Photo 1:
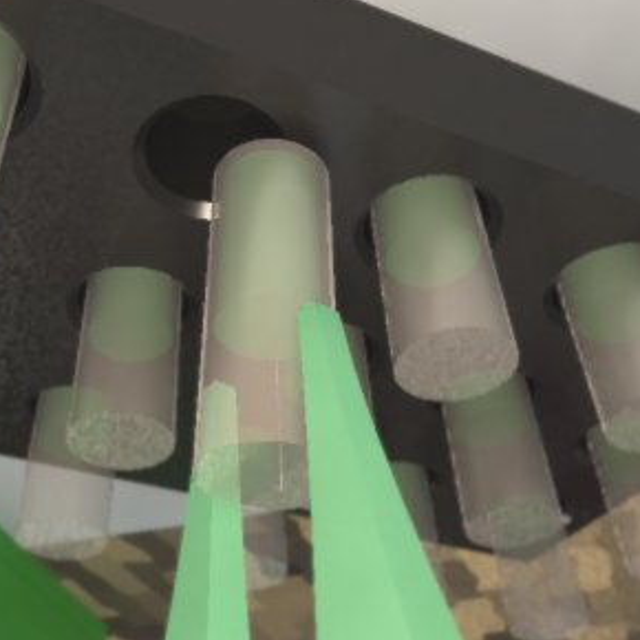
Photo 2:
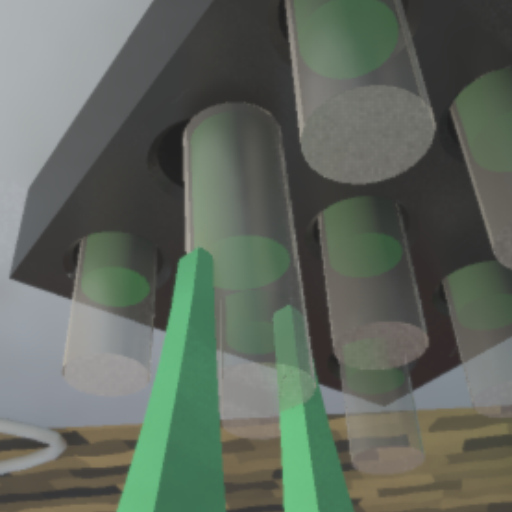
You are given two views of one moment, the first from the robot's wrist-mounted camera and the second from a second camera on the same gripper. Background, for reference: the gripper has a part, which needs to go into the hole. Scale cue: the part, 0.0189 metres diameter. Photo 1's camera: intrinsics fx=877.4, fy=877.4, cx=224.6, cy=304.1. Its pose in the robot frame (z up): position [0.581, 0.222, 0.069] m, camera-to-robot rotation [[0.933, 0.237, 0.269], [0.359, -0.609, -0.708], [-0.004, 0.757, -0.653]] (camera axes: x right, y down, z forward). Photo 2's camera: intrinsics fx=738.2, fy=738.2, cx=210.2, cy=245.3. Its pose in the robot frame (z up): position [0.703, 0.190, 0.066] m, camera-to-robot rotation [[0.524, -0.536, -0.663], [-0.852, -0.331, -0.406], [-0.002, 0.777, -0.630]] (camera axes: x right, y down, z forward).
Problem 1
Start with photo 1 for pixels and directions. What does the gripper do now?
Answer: Tilt the part's back end 2° right and 3° toward the camera, pivoting on its tip. Shift the part 9.8 mm left and 2.6 mm toward the camera. Then push it straight in.

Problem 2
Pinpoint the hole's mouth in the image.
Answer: x=210, y=161

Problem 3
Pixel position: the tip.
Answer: x=271, y=178

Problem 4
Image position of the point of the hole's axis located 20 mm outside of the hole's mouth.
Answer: x=208, y=249

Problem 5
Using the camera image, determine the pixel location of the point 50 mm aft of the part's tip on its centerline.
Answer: x=267, y=451

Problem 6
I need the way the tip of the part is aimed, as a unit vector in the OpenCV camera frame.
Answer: [0.04, -0.79, 0.61]

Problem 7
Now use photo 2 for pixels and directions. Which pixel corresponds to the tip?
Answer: x=232, y=135

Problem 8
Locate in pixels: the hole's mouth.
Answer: x=210, y=163

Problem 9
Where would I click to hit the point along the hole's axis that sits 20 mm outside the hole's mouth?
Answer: x=210, y=239

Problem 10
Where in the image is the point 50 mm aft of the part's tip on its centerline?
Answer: x=251, y=369

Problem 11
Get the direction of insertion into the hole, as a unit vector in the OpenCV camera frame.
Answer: [0.00, -0.78, 0.63]

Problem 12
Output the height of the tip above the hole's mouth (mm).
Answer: 1.6 mm

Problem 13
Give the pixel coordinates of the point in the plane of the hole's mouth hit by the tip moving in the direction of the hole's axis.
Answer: x=231, y=129

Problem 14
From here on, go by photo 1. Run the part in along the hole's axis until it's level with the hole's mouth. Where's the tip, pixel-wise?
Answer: x=270, y=172

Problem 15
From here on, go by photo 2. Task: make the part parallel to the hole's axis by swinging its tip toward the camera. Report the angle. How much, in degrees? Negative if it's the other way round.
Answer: -3

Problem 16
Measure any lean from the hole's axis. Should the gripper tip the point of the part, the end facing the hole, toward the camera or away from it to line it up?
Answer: Away from it
